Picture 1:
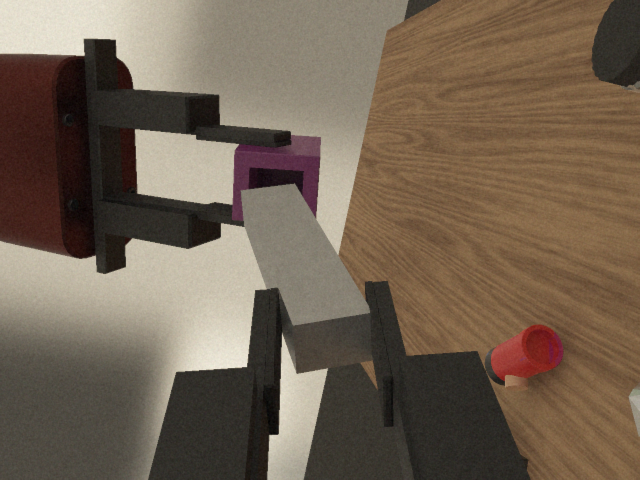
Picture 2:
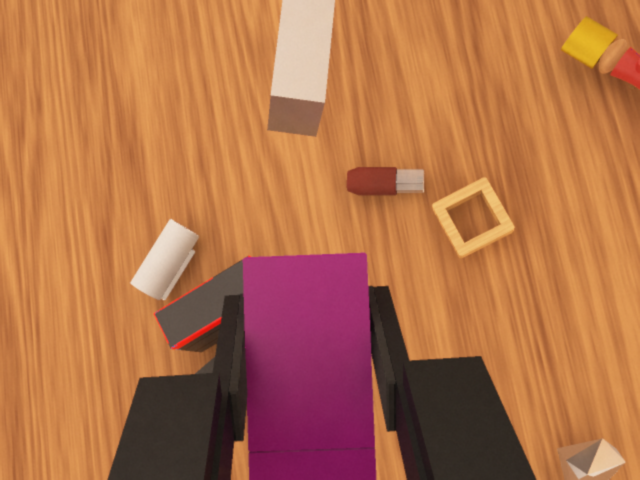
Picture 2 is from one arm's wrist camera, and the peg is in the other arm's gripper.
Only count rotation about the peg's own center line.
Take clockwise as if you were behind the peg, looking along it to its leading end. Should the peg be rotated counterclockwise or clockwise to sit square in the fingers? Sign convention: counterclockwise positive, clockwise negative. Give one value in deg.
0.8
